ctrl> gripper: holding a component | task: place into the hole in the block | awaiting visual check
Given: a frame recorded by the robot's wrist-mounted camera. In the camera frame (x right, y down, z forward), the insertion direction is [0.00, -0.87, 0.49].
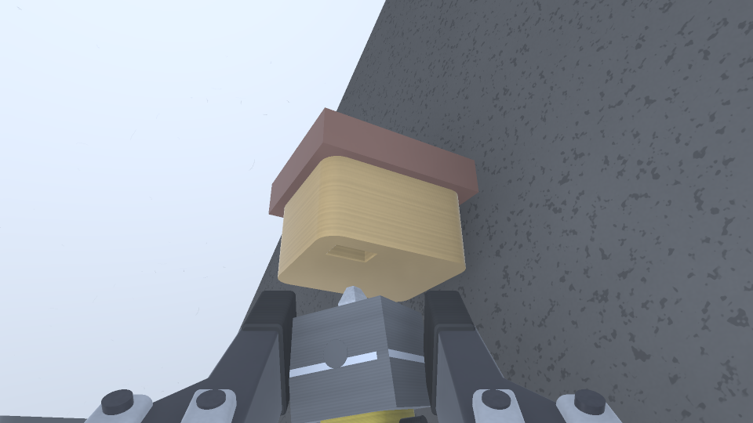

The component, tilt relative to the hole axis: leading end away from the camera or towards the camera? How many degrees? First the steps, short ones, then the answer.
Leading end at [353, 288]
30 mm back along its center line: [367, 405]
If it were straight, that would be at [352, 405]
The difference has a component of 0.8 px away from the camera
At about 0.49 px/mm, that's 0.8 / 0.49 = 1.6 mm
Its back end leans asin(1.6 / 30) = 3° that way, so its leading end points towards the camera
So: towards, 3°

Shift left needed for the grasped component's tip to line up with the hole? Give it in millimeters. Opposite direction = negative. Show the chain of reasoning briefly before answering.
Leading end at [353, 288], hole at [351, 254]
Gap along the axis ≈ 8.2 mm
Pushed straight in, it lands at [354, 260]
Its miss has a component of 2.7 px right
Scale that way ≈ 3.58 px/mm
Offset = 2.7 / 3.58 = 0.8 mm
So: 0.8

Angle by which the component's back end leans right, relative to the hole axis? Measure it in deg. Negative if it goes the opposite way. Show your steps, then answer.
Leading end at [353, 288]
30 mm back along its center line: [367, 405]
If it were straight, that would be at [352, 405]
The difference has a component of 16.0 px right
At about 4.07 px/mm, that's 16.0 / 4.07 = 3.9 mm
Its back end leans asin(3.9 / 30) = 7° that way, so its leading end points left
So: 7

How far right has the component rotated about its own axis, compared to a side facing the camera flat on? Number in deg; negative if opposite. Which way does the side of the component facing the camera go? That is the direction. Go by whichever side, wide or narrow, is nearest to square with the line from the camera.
-26

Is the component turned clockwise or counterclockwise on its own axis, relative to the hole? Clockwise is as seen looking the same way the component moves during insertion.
clockwise

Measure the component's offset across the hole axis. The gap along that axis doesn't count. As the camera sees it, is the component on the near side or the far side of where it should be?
the far side

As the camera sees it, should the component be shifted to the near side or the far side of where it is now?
the near side

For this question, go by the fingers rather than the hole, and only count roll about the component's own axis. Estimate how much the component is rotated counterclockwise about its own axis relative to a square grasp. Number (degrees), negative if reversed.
26

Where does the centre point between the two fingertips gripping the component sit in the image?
[360, 330]

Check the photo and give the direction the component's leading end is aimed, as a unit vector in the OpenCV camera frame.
[-0.13, -0.89, 0.43]

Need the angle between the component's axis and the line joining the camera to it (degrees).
74°

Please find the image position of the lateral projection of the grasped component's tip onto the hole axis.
[351, 282]

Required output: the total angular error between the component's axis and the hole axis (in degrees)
8°

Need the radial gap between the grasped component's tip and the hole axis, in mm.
4.7 mm
